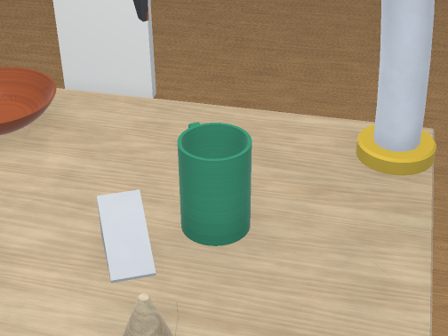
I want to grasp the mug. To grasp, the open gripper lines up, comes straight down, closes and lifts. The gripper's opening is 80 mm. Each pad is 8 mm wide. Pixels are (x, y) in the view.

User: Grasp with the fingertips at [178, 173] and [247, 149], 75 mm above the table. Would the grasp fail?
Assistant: No
